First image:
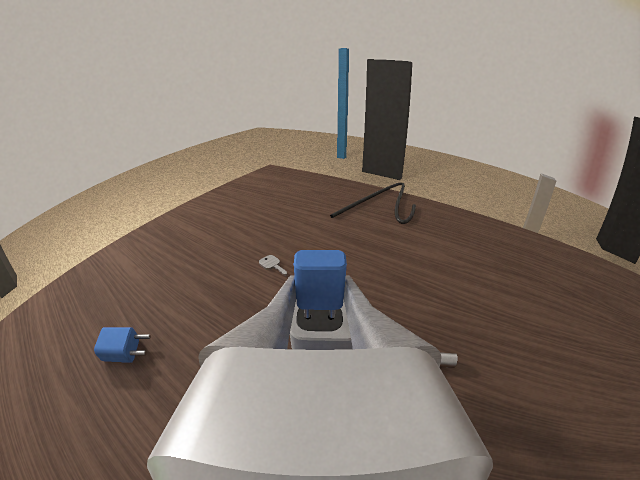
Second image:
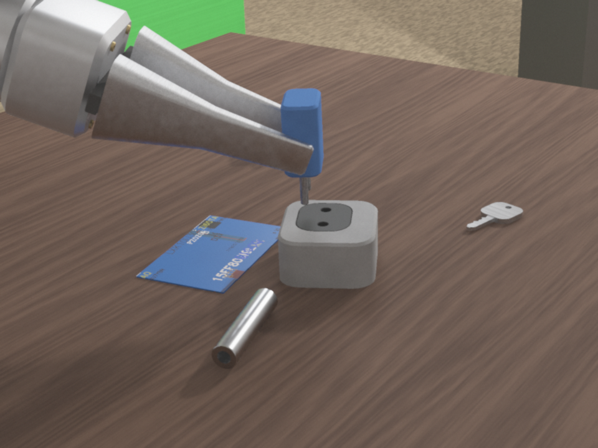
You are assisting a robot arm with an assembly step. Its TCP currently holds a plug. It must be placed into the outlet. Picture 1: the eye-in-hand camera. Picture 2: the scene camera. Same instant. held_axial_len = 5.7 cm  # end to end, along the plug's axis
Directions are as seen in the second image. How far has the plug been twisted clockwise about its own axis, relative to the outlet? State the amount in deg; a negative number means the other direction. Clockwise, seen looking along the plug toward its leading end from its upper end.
-1.8
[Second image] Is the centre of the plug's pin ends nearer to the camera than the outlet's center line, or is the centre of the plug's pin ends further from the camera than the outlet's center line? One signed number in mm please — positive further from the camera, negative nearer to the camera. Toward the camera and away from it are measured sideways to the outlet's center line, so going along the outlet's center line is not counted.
1
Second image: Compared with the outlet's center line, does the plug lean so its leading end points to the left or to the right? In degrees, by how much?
Right, 1.0°
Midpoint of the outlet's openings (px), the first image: (319, 316)
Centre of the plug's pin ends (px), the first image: (319, 316)
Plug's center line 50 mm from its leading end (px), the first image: (320, 266)
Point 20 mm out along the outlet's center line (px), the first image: (319, 300)
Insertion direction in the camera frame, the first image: [0.00, 0.84, 0.55]
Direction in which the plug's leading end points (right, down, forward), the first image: [-0.01, 0.83, 0.56]
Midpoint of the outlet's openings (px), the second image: (324, 216)
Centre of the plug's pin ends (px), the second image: (306, 196)
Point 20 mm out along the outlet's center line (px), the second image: (323, 183)
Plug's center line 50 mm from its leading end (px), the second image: (301, 109)
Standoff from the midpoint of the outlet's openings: 12 mm
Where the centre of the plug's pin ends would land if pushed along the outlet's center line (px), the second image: (306, 216)
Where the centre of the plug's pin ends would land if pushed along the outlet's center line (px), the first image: (319, 326)
